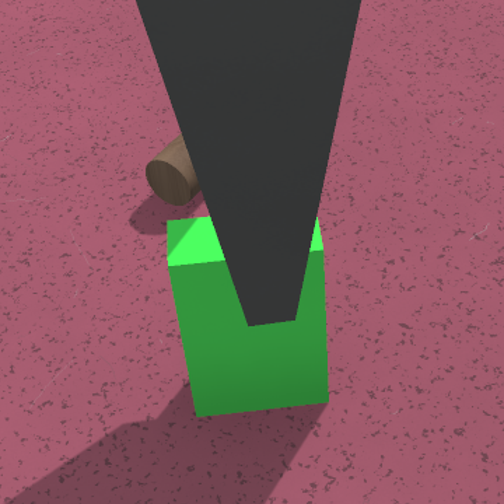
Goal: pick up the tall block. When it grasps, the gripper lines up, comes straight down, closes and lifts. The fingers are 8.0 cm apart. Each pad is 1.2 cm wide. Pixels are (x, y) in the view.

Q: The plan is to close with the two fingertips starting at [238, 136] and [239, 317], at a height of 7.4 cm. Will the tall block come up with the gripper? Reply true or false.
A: false
